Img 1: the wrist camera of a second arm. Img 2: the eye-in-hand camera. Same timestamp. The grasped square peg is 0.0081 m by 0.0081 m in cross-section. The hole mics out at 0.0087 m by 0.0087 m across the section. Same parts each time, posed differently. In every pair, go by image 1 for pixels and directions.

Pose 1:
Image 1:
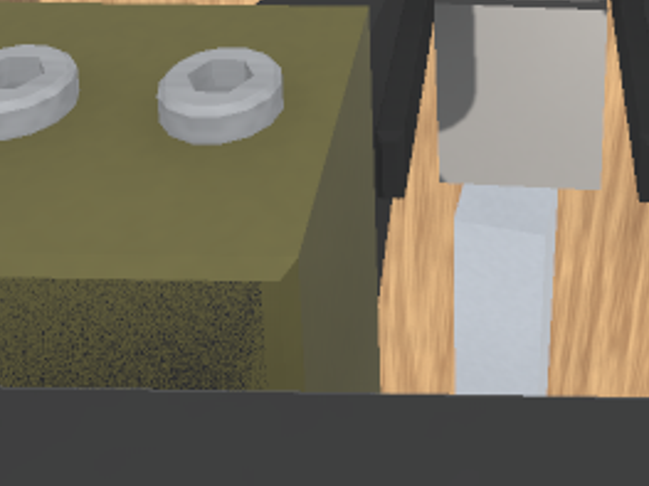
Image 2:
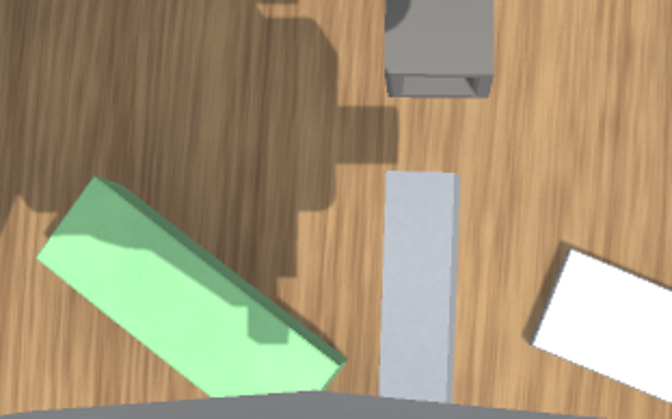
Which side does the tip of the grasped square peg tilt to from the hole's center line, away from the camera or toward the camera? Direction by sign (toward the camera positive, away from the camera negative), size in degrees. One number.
+5.3
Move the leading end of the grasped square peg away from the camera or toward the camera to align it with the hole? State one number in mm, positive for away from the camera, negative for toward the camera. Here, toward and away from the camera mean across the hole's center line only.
-3.7
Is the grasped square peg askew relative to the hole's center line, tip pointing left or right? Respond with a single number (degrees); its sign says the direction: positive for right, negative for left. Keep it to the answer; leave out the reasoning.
+1.2
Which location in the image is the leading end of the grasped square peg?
(508, 190)
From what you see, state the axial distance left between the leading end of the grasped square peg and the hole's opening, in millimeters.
10.1 mm

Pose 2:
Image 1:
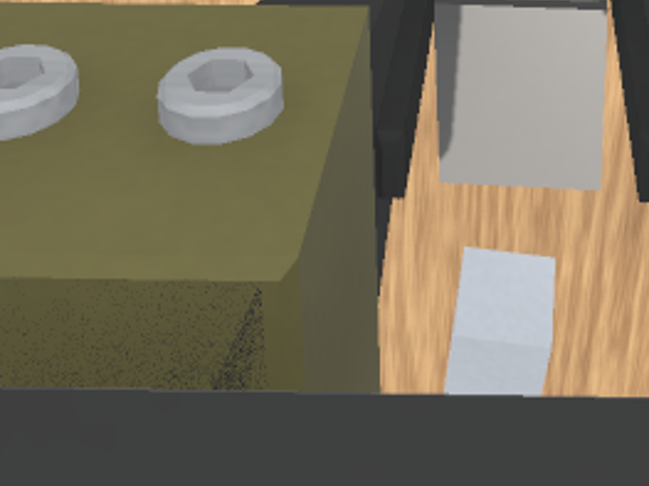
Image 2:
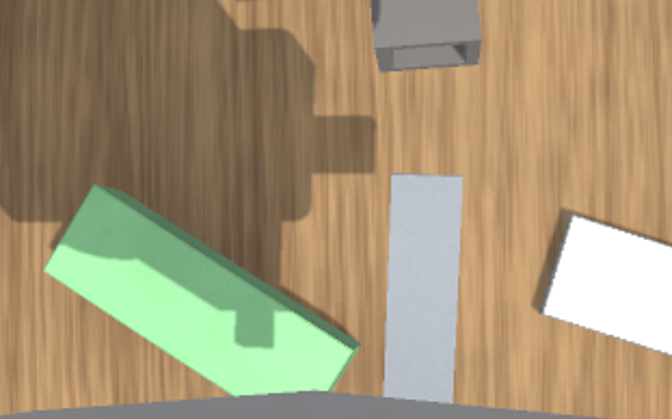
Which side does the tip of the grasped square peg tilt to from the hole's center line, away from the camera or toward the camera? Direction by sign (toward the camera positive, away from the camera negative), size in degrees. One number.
+10.1
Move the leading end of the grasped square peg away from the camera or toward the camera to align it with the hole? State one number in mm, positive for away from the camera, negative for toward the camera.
+3.2
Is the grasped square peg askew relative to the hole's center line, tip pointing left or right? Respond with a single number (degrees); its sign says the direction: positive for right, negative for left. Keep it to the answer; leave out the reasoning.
+6.2
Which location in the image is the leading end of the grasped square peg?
(506, 295)
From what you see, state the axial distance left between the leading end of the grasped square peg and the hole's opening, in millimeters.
15.1 mm
